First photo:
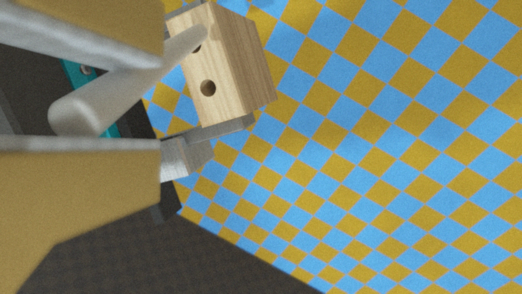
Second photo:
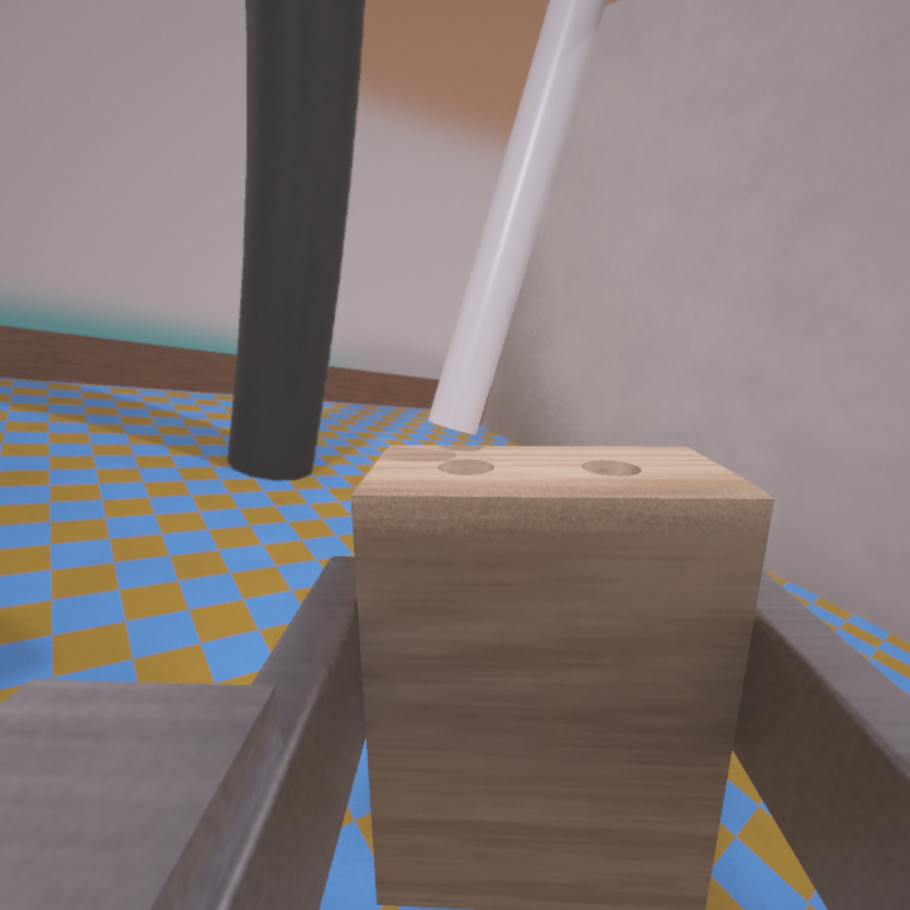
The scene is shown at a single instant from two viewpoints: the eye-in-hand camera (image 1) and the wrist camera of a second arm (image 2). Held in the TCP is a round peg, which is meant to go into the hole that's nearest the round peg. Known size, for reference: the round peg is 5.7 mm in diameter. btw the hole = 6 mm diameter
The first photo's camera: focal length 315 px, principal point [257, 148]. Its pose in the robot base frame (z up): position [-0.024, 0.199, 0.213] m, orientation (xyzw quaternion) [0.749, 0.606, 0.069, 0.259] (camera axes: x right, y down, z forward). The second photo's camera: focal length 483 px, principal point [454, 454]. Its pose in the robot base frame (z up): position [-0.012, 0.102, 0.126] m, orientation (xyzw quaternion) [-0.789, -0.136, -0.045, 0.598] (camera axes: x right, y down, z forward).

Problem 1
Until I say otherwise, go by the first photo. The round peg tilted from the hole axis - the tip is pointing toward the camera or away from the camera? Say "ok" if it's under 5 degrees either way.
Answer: Away

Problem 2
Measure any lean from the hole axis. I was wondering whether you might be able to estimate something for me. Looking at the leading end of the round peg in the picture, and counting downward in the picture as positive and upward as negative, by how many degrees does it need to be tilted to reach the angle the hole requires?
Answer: +10°

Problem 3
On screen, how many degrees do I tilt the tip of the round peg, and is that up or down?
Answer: 10°, down

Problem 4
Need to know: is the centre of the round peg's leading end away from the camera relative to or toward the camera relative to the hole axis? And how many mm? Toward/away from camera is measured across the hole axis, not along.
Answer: Toward, 3 mm

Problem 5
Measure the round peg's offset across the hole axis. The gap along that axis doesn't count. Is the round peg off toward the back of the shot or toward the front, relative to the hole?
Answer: Toward the front

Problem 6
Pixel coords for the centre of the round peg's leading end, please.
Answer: [199, 33]

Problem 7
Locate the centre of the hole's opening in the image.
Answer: [193, 44]

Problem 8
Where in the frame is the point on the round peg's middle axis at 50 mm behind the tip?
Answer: [144, 72]

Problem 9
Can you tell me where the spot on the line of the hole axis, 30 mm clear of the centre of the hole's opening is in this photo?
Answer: [137, 36]

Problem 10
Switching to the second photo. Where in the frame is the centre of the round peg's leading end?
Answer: [452, 427]

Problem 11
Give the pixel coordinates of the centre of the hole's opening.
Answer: [466, 466]

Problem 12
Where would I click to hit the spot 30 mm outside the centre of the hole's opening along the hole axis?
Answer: [465, 147]

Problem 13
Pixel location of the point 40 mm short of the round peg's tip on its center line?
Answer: [560, 61]

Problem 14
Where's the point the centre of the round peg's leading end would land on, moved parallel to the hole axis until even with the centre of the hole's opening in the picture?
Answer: [452, 455]

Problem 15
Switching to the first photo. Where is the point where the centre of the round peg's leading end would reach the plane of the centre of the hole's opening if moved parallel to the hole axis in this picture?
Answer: [203, 34]
